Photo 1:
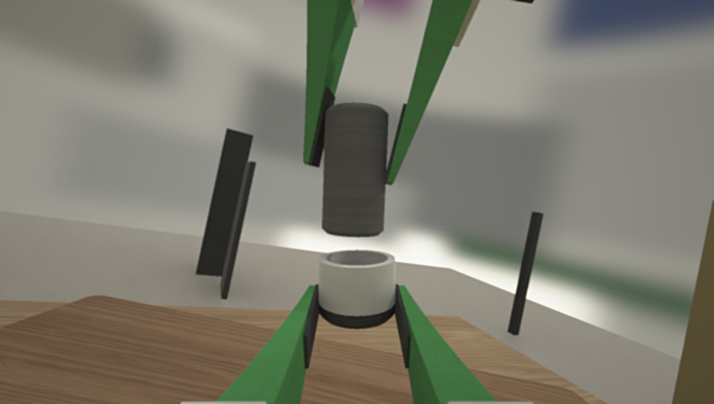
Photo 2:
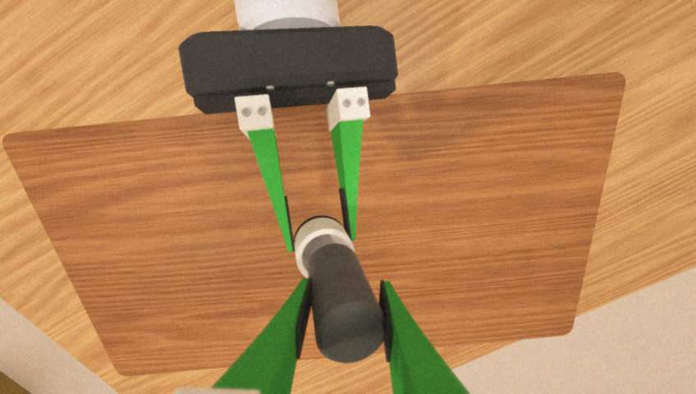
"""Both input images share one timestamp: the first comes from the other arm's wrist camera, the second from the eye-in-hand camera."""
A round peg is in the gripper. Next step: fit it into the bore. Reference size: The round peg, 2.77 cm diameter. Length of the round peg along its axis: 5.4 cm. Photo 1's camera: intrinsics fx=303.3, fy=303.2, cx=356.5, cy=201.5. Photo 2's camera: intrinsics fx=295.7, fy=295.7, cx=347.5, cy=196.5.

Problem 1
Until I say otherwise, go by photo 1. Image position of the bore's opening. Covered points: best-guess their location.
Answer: (357, 257)

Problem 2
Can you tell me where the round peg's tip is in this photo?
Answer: (352, 233)

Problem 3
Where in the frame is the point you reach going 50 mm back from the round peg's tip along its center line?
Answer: (356, 119)

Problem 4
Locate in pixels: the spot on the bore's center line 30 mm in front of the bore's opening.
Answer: (357, 190)

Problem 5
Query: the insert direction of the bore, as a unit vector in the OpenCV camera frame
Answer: [0.00, 1.00, 0.06]

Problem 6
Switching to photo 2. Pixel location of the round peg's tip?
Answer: (332, 265)

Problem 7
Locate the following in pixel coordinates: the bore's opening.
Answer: (326, 256)

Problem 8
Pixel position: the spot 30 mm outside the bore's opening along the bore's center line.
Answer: (335, 284)

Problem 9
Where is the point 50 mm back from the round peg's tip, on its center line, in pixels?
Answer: (350, 329)

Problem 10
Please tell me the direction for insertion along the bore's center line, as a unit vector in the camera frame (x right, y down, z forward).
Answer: [-0.23, -0.26, 0.94]

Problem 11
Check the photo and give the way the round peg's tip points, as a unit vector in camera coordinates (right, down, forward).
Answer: [-0.19, -0.28, 0.94]

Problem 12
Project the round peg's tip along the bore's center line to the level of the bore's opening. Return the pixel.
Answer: (329, 256)

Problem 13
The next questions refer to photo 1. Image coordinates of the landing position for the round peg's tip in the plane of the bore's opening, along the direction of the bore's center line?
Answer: (352, 257)

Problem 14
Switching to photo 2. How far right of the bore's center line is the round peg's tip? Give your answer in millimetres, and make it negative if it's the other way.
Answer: +2

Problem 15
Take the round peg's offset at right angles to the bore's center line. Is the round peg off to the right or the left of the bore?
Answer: It's off to the right.

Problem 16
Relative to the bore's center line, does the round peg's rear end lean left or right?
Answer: Left

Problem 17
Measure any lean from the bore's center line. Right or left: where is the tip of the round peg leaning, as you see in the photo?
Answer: right

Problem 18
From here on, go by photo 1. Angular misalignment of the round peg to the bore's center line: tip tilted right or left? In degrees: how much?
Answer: Left, 2 deg

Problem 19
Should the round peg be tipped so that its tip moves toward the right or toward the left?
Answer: Its tip should move toward the right.
